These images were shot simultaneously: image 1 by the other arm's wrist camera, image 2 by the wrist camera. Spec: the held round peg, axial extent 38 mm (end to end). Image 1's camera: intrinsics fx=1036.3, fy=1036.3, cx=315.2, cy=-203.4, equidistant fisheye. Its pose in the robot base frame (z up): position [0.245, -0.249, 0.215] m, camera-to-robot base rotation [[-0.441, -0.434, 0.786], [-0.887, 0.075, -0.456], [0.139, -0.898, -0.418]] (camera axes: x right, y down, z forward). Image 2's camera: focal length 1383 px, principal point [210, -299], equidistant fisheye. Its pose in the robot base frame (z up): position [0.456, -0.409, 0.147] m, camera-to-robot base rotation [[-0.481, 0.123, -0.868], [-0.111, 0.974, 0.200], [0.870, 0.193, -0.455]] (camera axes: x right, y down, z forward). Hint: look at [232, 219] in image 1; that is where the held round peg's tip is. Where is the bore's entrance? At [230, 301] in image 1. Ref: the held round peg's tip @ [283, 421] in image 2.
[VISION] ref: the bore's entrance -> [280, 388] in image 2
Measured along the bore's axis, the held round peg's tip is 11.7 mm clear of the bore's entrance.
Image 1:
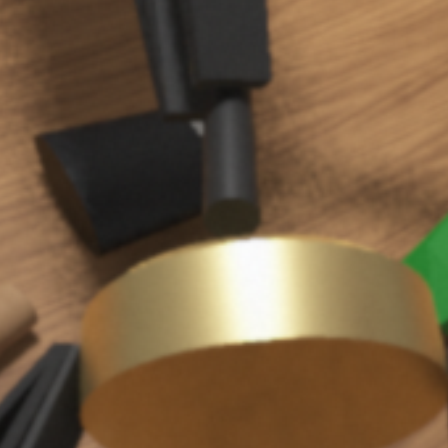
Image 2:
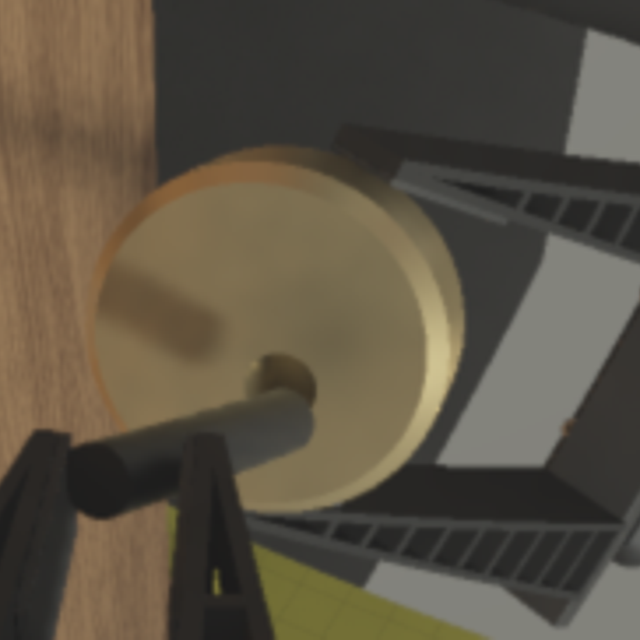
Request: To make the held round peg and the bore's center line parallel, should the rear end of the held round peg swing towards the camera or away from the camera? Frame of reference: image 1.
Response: Towards
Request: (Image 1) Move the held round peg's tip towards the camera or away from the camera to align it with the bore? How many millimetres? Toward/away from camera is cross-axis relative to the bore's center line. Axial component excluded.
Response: 3.4 mm away
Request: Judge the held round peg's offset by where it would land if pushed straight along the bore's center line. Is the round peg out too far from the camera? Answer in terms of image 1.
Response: No
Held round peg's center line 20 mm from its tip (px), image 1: [229, 137]
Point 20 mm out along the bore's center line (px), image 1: [220, 186]
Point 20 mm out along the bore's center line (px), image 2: [234, 439]
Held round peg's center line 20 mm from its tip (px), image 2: [196, 450]
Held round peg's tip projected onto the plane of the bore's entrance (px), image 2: [307, 391]
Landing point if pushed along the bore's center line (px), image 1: [238, 289]
